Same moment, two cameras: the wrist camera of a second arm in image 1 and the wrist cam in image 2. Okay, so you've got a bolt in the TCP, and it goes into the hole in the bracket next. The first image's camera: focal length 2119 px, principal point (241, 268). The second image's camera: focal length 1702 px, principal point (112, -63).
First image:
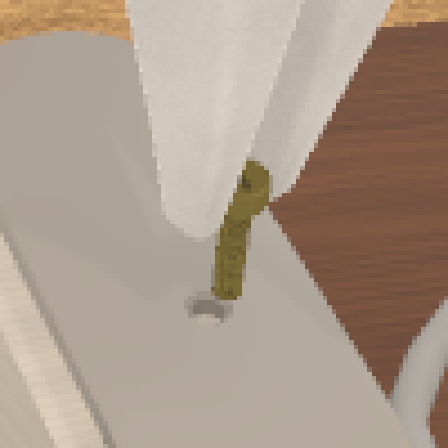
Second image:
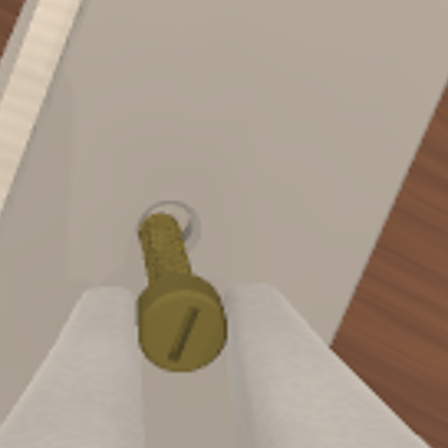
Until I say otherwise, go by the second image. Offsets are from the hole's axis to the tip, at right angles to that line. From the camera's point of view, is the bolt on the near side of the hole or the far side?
The near side.
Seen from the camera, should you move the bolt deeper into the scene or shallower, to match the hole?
Deeper
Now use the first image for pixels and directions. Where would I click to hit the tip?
(226, 290)
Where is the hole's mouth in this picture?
(208, 307)
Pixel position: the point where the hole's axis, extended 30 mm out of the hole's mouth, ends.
(235, 127)
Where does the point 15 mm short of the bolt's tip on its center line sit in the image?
(236, 204)
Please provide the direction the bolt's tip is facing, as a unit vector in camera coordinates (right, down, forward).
[-0.09, 0.71, 0.70]
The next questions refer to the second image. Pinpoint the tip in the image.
(159, 231)
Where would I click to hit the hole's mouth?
(169, 230)
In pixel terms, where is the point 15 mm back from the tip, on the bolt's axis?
(177, 306)
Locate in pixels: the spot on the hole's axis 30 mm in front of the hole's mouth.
(194, 393)
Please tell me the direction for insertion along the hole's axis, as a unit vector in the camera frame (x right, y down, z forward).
[-0.03, -0.27, 0.96]
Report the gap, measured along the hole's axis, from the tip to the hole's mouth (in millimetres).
4 mm
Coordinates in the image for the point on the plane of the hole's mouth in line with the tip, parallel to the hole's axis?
(157, 215)
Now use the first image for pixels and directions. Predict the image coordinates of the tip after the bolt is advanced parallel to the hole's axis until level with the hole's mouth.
(223, 310)
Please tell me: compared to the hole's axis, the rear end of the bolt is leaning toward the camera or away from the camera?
Toward
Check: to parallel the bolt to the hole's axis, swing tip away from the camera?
No
